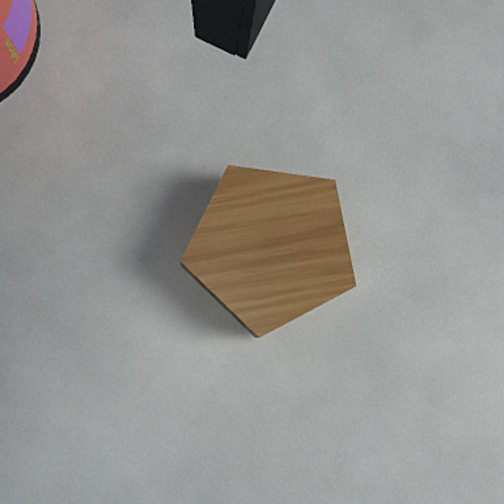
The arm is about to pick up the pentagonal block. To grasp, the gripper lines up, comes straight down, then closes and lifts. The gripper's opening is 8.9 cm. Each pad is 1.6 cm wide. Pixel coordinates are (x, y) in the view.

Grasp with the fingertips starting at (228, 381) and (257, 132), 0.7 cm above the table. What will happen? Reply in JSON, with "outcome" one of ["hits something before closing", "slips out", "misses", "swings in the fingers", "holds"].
{"outcome": "holds"}
